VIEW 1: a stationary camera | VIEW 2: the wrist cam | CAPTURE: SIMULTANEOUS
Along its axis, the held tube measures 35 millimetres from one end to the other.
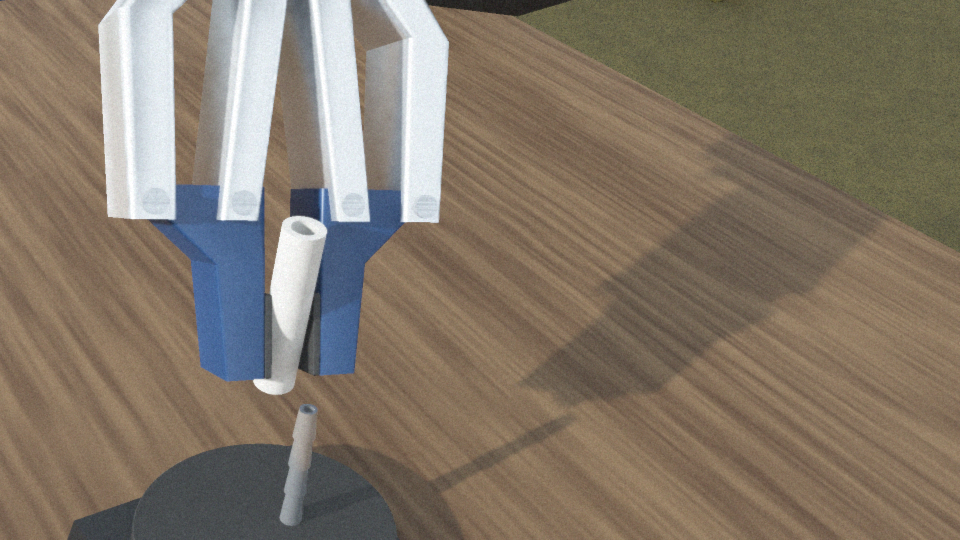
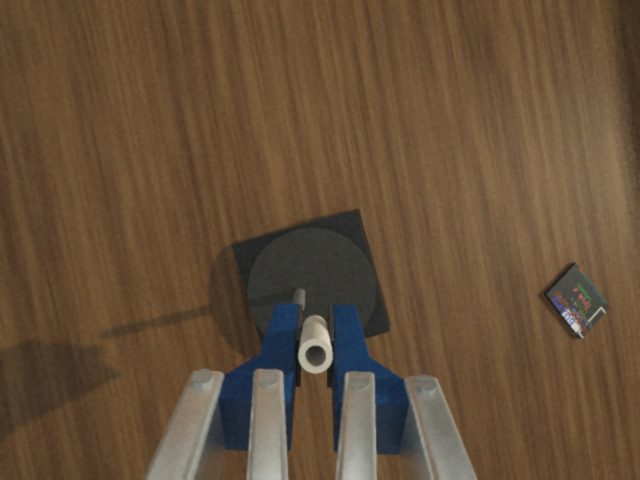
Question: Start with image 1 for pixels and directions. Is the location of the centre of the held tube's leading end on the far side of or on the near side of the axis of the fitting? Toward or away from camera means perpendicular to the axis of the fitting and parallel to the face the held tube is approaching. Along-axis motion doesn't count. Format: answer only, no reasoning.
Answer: Far side

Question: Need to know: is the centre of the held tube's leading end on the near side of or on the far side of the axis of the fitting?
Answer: Far side

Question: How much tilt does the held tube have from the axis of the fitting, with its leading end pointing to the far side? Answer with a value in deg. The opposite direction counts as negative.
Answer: 4.3

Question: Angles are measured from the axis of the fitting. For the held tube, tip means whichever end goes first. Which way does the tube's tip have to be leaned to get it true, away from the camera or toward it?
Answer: Toward
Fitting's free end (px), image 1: (308, 409)
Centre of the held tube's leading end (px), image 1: (273, 382)
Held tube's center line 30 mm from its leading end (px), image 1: (299, 253)
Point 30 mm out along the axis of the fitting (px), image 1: (330, 274)
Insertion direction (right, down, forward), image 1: [-0.21, 0.87, 0.45]
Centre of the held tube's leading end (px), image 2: (314, 327)
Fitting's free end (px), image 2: (297, 308)
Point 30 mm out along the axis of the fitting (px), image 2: (294, 334)
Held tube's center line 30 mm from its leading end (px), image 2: (315, 350)
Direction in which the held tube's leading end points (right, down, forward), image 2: [0.00, 0.04, 1.00]
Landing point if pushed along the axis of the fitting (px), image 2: (314, 324)
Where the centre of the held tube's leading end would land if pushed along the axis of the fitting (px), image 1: (271, 395)

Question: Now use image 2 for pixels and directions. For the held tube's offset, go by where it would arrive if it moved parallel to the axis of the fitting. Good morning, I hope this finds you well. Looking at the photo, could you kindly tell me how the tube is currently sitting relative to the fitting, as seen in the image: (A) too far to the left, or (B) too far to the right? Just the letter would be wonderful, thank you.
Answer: B

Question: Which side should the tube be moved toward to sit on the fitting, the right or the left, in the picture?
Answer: left
